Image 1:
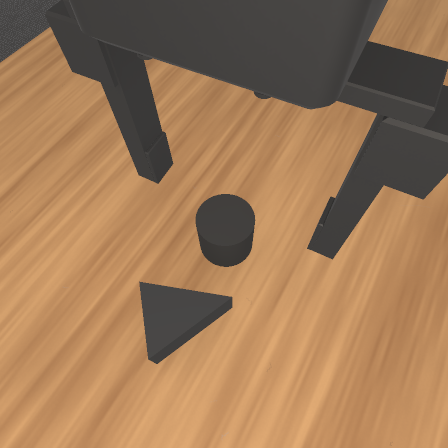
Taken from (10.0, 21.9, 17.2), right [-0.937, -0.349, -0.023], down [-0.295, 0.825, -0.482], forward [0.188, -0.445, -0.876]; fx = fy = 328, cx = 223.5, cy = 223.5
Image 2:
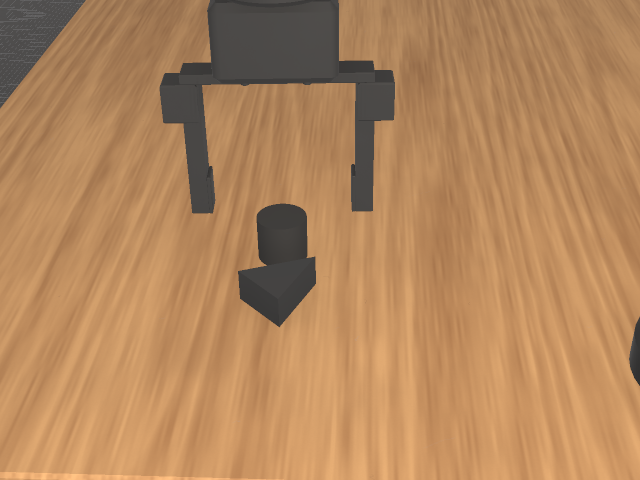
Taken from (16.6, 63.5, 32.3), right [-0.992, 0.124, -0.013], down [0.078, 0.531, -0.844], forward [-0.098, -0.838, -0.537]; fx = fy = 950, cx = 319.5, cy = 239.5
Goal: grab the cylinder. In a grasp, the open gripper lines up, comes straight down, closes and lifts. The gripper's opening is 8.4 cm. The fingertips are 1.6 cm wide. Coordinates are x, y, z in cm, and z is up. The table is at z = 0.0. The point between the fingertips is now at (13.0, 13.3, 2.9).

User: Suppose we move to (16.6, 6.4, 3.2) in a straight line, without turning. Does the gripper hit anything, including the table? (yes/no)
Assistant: no
